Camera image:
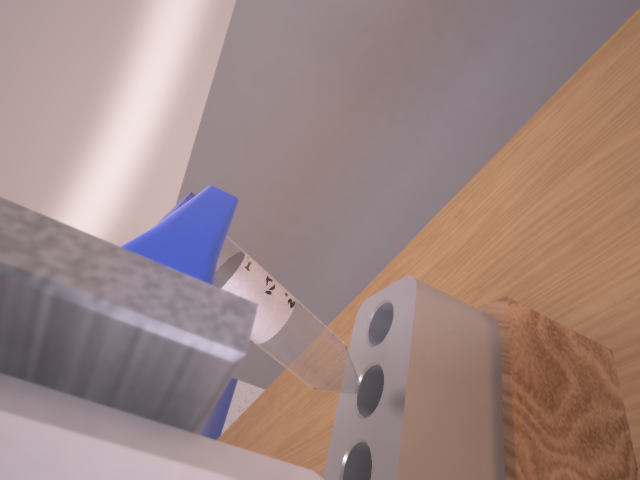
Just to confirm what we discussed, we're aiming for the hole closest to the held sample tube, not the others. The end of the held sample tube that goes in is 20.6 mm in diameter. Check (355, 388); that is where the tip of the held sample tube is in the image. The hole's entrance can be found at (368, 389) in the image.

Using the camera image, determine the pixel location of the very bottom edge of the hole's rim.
(360, 415)
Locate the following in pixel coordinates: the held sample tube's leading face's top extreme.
(358, 382)
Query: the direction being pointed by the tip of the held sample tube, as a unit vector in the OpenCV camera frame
[0.65, 0.67, 0.37]
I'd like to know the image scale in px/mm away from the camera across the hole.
1.2
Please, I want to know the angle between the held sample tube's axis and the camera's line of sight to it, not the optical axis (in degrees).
49 deg
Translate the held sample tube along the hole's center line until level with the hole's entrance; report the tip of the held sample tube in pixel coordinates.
(374, 395)
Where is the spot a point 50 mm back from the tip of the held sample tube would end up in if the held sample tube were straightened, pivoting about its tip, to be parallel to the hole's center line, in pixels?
(238, 343)
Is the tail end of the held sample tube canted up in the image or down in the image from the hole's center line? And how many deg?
up, 15 deg
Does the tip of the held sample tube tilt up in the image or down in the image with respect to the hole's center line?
down
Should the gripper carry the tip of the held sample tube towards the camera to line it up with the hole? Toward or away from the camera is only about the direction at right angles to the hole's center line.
no
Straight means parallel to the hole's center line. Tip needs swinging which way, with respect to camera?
Toward the camera.
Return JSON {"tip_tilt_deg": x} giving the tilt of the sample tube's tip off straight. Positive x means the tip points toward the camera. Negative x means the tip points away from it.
{"tip_tilt_deg": -15}
